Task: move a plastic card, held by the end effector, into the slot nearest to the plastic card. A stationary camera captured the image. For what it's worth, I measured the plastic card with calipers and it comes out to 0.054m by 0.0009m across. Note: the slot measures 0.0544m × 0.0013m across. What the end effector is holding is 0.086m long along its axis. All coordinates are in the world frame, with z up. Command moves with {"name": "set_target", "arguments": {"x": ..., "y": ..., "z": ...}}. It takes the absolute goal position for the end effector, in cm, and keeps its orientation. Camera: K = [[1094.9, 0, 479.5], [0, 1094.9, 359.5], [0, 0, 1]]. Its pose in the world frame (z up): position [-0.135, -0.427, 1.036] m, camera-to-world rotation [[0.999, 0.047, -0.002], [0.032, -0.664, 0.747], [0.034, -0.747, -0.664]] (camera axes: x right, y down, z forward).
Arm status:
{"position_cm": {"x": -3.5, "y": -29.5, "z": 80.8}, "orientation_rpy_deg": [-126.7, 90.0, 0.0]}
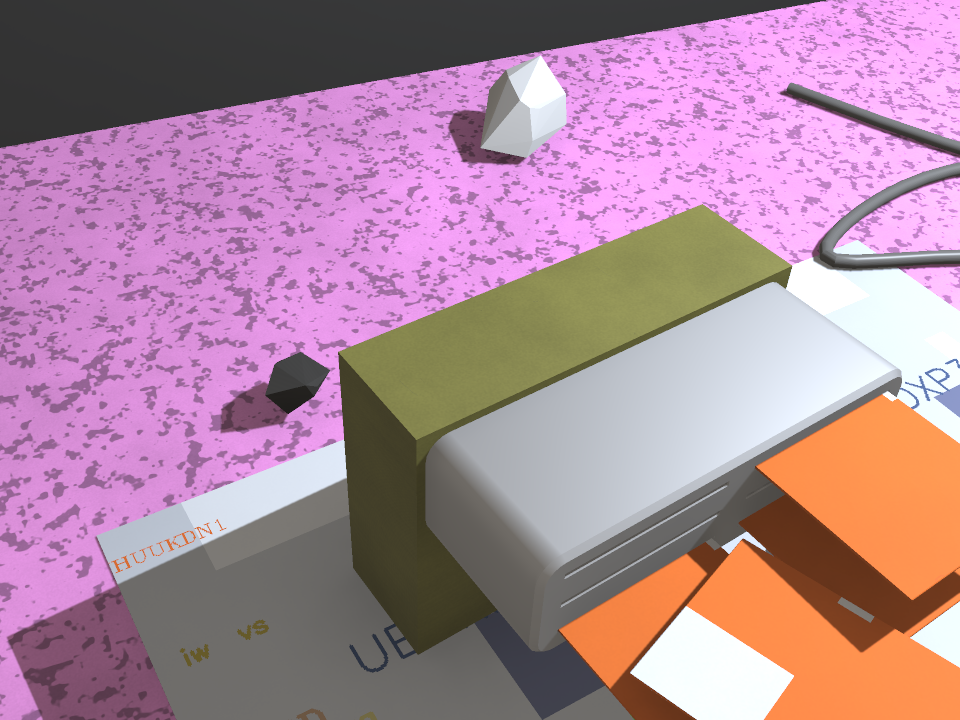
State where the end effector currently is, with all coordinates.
{"x": -3.5, "y": -29.5, "z": 80.8}

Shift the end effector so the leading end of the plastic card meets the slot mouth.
{"name": "set_target", "arguments": {"x": -4.5, "y": -28.2, "z": 81.0}}
